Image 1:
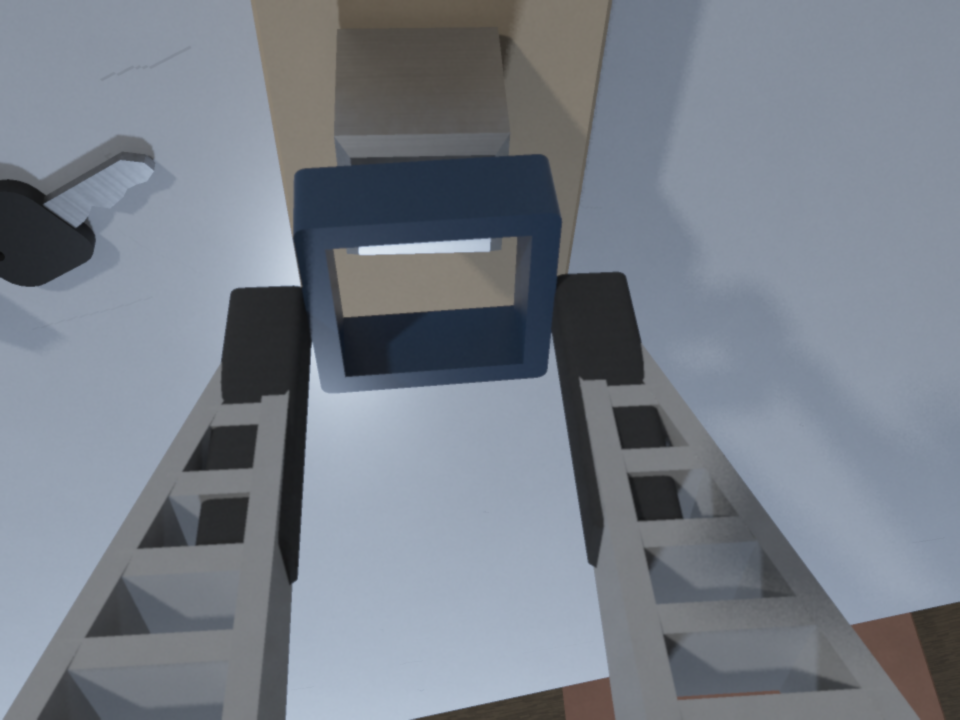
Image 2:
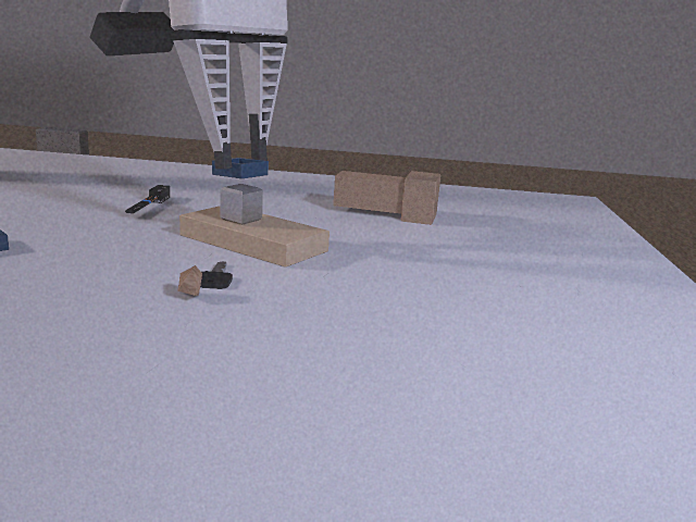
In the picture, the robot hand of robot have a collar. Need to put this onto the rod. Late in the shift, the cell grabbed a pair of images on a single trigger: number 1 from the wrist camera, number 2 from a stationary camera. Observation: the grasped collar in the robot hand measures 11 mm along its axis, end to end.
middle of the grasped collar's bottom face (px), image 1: x=426, y=250
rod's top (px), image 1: x=424, y=207
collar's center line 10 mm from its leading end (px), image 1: x=431, y=306
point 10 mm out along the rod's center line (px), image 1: x=426, y=261
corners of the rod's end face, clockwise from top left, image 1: x=350, y=157, x=495, y=154, x=489, y=251, x=359, y=254
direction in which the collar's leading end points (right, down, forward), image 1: [-0.10, -0.78, 0.62]
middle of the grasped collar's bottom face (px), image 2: x=240, y=174
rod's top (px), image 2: x=241, y=187
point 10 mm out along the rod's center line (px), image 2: x=241, y=174
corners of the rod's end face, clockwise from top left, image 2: x=223, y=186, x=241, y=183, x=259, y=187, x=242, y=191
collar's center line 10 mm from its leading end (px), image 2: x=240, y=161
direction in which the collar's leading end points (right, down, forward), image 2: [-0.04, 0.97, 0.26]
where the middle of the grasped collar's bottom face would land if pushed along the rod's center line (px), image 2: x=240, y=186
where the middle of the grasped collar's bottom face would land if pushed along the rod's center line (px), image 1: x=424, y=199
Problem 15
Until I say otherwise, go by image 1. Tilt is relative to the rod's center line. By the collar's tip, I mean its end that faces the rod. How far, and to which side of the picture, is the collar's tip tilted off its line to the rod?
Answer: 2° to the left
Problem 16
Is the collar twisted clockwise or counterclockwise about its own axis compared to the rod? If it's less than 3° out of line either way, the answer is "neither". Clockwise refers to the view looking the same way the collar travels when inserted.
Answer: neither
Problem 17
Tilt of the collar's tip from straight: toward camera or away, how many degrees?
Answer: Away, 3°
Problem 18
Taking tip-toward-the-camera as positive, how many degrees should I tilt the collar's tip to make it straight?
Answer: 3 degrees
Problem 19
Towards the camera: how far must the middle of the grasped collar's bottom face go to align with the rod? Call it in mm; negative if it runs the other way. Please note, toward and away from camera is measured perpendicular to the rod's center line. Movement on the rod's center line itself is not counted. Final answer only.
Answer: -1
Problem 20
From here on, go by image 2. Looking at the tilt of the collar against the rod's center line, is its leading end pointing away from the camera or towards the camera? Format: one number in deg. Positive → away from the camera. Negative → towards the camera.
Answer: -4
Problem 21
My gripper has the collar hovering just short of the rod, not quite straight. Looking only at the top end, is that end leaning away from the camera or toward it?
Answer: Away from the camera.
